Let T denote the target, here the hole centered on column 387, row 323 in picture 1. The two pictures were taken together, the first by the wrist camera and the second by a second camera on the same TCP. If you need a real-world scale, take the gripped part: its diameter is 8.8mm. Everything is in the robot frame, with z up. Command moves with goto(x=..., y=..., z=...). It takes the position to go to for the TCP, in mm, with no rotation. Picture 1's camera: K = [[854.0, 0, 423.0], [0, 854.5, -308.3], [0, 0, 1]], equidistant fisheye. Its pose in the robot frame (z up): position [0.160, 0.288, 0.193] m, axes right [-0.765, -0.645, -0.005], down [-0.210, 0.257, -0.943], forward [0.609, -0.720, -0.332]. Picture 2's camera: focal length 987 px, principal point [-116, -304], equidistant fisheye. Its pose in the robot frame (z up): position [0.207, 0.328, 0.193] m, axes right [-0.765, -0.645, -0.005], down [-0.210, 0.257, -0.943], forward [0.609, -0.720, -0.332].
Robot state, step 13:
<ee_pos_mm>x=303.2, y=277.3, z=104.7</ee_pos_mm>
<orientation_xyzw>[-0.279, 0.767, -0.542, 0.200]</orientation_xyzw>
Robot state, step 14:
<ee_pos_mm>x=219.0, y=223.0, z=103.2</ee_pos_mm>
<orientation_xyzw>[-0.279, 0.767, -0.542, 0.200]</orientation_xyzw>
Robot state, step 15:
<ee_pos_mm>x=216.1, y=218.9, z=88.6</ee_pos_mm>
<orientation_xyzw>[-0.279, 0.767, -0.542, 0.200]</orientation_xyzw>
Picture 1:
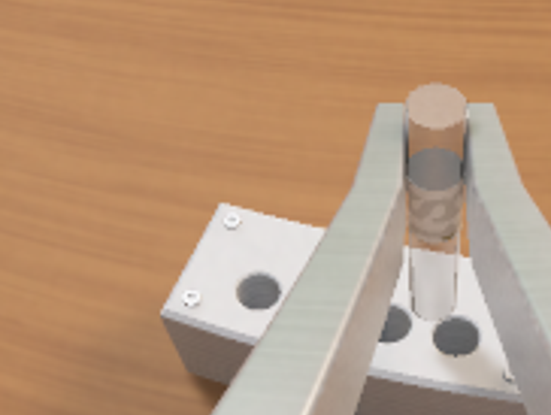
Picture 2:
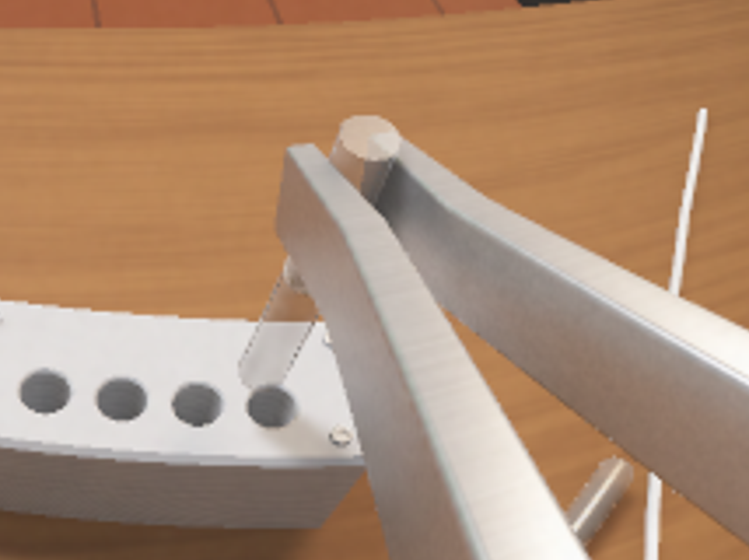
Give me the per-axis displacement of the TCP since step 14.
x=-2.9, y=-4.1, z=-14.6
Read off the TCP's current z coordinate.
88.6
